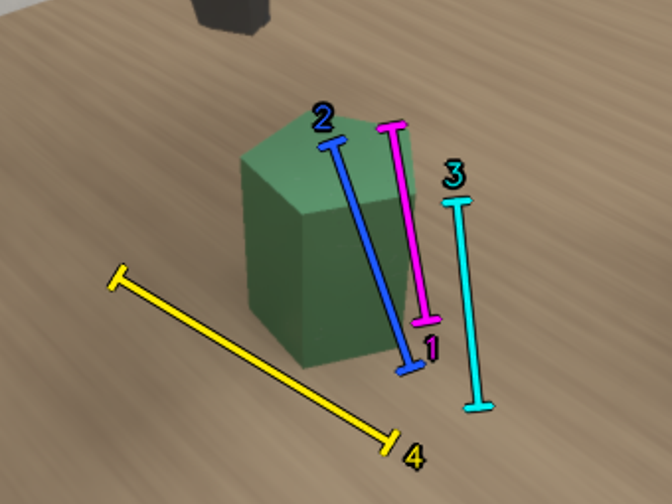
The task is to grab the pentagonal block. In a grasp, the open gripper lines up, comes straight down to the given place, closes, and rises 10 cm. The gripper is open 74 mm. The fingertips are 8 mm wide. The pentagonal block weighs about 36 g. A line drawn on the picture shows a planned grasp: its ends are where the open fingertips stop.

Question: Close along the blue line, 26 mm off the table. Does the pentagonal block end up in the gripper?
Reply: Yes.
